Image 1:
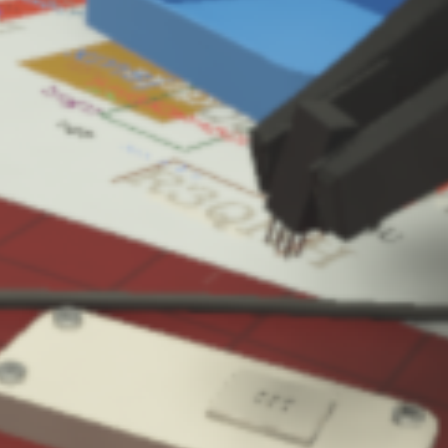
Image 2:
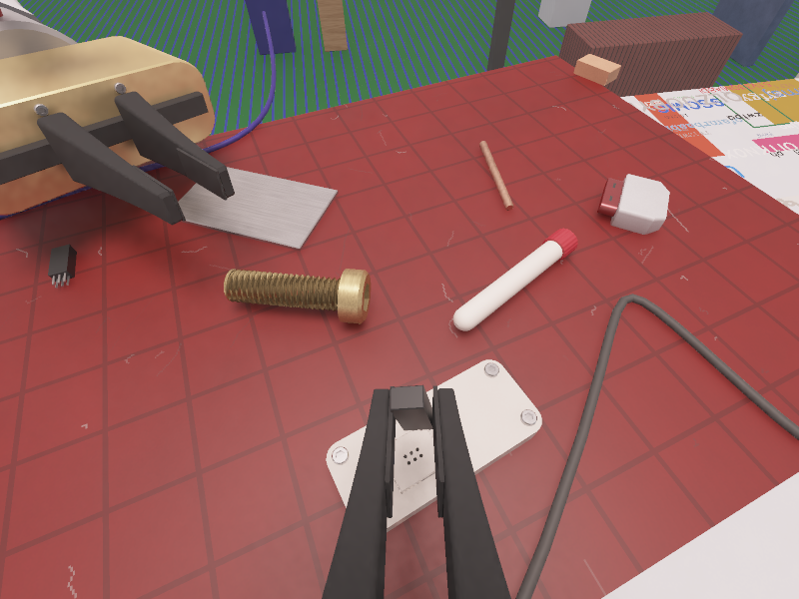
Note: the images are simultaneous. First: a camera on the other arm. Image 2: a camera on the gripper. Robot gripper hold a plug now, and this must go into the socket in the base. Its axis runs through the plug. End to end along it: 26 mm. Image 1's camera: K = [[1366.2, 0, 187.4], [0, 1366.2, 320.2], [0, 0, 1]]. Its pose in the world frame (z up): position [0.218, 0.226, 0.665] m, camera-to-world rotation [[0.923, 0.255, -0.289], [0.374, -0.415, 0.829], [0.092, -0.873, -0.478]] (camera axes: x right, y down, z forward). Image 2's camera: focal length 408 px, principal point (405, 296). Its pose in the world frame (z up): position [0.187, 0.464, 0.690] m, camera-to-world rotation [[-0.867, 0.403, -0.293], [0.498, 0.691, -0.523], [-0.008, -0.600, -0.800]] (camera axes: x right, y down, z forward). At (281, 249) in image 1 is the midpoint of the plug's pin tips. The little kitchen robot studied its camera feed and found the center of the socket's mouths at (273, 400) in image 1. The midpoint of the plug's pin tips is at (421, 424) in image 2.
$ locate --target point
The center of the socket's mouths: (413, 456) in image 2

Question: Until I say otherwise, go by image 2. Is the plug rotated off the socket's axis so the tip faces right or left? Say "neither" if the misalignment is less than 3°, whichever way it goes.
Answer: Right

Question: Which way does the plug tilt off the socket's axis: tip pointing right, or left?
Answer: Right

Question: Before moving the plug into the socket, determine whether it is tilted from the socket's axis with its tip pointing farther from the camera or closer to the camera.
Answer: Farther

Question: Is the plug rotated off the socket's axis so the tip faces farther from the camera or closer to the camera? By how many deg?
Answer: Farther, 5°

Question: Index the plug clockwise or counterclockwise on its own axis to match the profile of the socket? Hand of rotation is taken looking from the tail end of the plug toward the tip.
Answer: Counterclockwise

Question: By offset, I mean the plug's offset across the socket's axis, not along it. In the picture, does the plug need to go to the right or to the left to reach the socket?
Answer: It needs to go to the left.

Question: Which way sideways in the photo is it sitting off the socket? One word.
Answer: right

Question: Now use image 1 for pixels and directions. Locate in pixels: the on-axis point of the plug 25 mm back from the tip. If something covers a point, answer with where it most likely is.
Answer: (326, 118)

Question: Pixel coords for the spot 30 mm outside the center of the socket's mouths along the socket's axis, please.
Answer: (295, 250)

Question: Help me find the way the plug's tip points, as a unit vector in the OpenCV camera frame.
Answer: [-0.25, 0.81, 0.53]

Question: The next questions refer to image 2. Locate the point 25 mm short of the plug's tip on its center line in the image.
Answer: (407, 398)

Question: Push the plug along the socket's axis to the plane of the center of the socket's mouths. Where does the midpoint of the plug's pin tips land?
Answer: (419, 453)

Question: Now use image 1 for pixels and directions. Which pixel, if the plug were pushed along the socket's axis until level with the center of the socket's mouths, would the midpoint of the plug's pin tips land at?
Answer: (261, 396)
